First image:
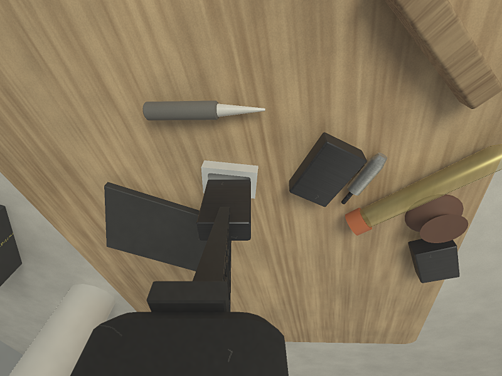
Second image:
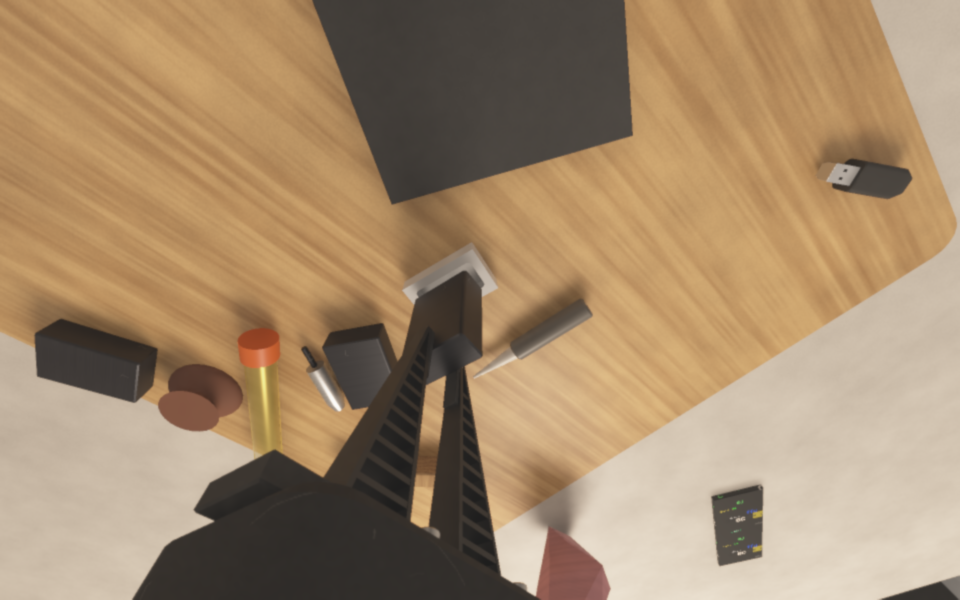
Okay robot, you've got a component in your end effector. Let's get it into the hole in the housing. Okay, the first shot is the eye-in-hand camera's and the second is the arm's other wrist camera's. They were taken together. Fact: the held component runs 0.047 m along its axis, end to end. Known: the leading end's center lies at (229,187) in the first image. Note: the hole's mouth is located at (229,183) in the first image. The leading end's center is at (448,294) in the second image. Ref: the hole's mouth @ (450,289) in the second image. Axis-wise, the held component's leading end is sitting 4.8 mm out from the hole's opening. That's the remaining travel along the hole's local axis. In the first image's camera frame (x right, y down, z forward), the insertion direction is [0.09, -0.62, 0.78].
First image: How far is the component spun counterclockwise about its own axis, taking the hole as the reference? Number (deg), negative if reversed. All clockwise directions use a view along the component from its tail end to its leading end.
4

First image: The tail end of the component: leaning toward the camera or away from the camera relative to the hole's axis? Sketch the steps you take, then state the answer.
Leading end at (229,187)
20 mm back along its center line: (227,204)
If it were straight, that would be at (224,205)
The difference has a component of 1.8 px toward the camera
At about 1.07 px/mm, that's 1.8 / 1.07 = 1.7 mm
Its tail end leans asin(1.7 / 20) = 5° that way, so its leading end points away from the camera
=> Toward

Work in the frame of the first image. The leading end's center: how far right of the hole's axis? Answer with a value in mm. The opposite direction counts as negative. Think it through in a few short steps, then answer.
Leading end at (229,187), hole at (229,183)
Gap along the axis ≈ 4.8 mm
Pushed straight in, it lands at (230,183)
Its miss has a component of 1.5 px right
Scale that way ≈ 1.32 px/mm
Offset = 1.5 / 1.32 = 1.1 mm
=> 1.1

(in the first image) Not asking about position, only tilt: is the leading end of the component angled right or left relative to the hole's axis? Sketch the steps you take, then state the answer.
Leading end at (229,187)
20 mm back along its center line: (227,204)
If it were straight, that would be at (224,205)
The difference has a component of 2.2 px right
At about 1.48 px/mm, that's 2.2 / 1.48 = 1.5 mm
Its tail end leans asin(1.5 / 20) = 4° that way, so its leading end points left
=> Left
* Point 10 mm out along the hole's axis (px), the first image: (226,191)
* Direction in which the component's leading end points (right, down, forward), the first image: [0.00, -0.57, 0.82]
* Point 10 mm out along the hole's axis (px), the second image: (449,298)
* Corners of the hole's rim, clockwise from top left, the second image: (414,292), (469,261), (485,285), (432,315)
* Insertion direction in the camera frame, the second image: [-0.04, -0.48, 0.87]
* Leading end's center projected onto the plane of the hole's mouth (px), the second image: (448,290)
